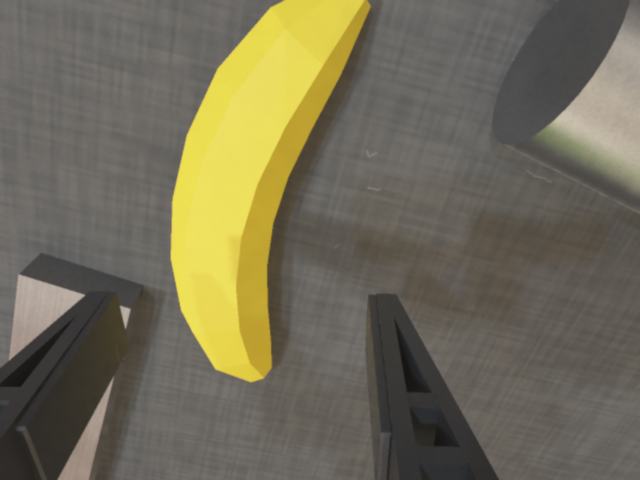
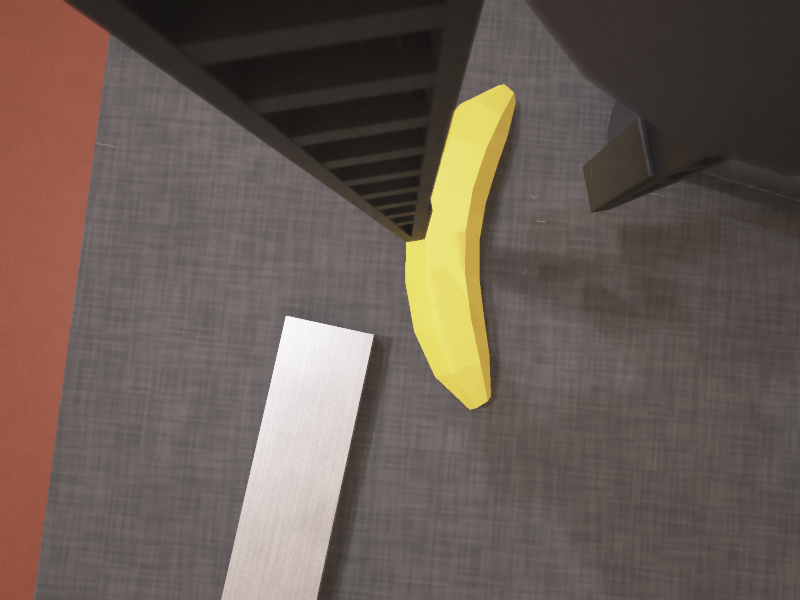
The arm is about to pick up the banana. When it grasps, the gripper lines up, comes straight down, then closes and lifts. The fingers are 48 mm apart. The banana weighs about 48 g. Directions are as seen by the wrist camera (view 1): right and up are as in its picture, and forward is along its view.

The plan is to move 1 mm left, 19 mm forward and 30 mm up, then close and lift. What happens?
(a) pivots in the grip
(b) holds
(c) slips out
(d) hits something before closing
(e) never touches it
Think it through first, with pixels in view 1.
Open fingertips: (152, 180) and (355, 180)
Their height above the table: 29 mm
Way in: clear.
Between the pads: nothing. They close 4 mm short of it.
Answer: e

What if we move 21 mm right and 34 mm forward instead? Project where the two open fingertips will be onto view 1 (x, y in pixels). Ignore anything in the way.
(251, 299) and (433, 301)

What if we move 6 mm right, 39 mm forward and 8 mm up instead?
(199, 269) and (373, 270)
